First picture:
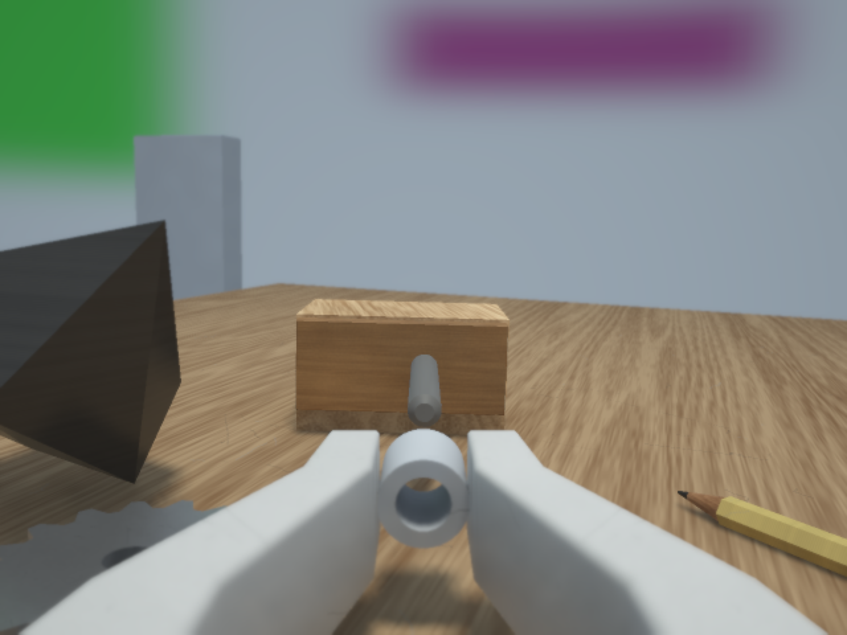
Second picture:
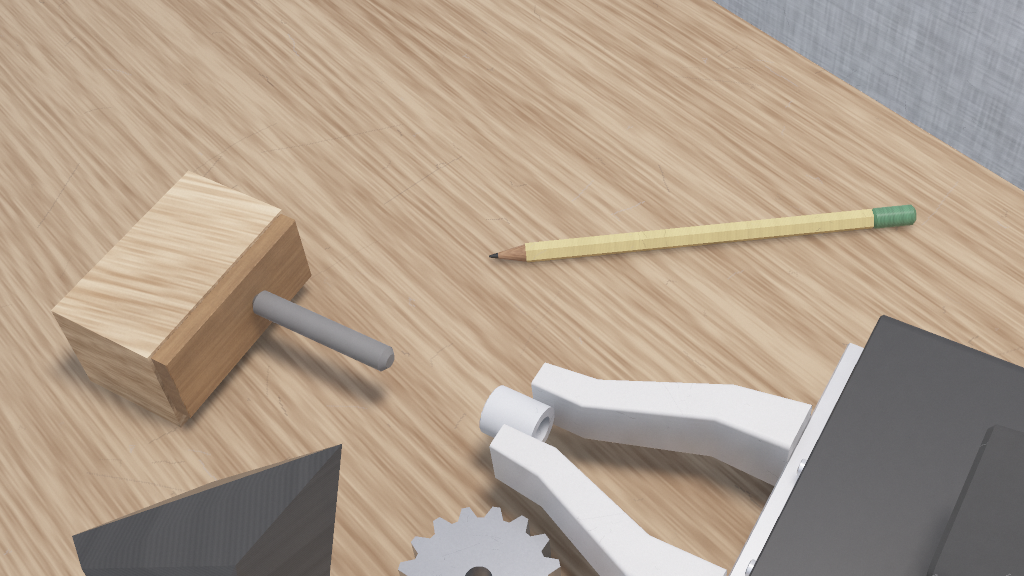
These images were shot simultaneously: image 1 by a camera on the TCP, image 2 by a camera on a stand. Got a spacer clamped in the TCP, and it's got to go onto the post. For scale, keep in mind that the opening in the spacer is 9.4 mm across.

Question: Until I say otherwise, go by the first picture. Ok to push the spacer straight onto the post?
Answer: Yes. It's lined up and straight, so guide it straight on.
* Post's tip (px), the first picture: [424, 412]
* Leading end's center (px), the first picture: [423, 468]
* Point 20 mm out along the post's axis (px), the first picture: [424, 438]
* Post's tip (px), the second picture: [390, 361]
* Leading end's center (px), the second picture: [492, 408]
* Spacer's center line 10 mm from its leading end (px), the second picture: [521, 421]
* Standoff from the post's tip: 37 mm
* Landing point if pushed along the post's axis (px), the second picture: [390, 362]
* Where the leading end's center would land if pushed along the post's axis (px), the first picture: [423, 413]
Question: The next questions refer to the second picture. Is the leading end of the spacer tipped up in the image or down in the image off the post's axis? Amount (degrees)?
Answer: 0.0°
